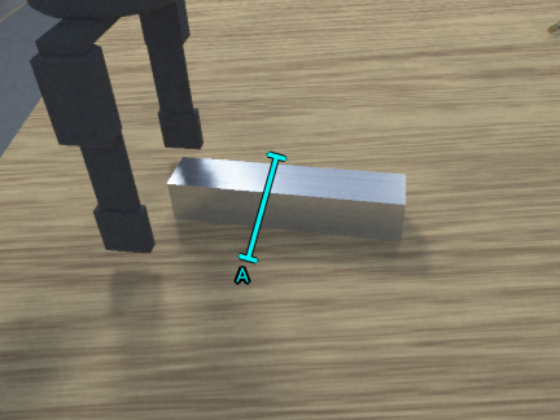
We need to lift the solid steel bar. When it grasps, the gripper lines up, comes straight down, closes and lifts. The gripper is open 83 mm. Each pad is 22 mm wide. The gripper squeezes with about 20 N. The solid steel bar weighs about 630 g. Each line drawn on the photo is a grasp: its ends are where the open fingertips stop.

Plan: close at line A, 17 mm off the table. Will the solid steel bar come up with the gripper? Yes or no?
Yes
